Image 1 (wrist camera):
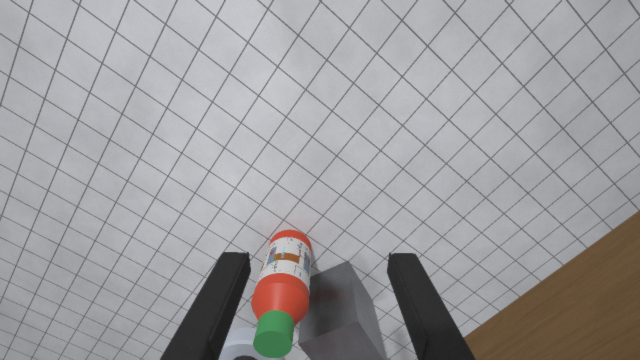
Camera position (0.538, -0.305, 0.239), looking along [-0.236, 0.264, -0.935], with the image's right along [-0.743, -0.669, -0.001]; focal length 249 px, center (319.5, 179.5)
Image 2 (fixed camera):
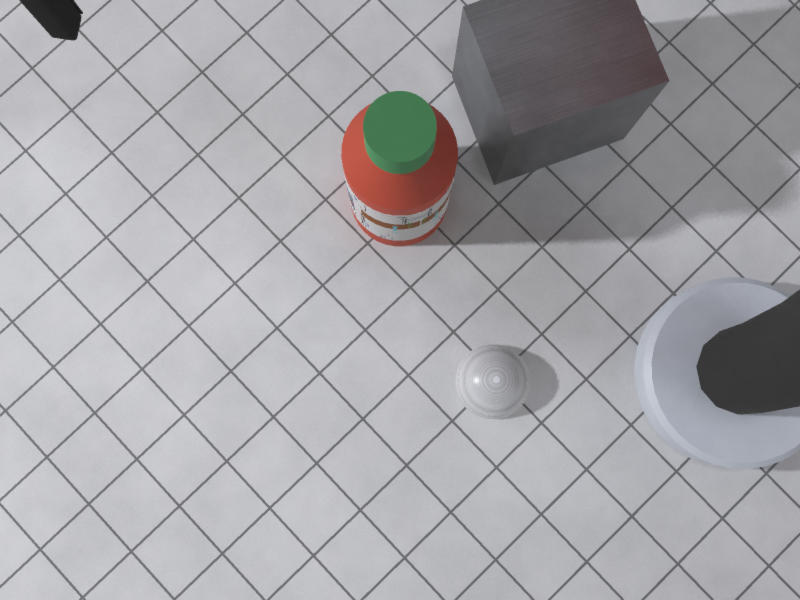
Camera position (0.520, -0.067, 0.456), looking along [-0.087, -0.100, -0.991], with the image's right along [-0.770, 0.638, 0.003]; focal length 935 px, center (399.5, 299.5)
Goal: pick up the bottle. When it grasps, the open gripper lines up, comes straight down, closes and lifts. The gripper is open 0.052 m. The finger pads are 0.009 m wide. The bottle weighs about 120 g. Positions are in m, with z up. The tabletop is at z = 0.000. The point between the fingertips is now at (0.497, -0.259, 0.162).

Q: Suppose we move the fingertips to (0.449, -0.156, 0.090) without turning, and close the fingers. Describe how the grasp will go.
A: It's held firmly, and lifts cleanly.

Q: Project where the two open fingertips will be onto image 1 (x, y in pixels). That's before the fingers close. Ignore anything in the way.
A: (245, 312) and (310, 313)

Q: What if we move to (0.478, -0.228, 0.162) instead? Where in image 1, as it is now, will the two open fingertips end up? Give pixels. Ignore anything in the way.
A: (242, 328) and (363, 329)

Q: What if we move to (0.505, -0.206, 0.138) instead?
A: (188, 285) and (289, 285)
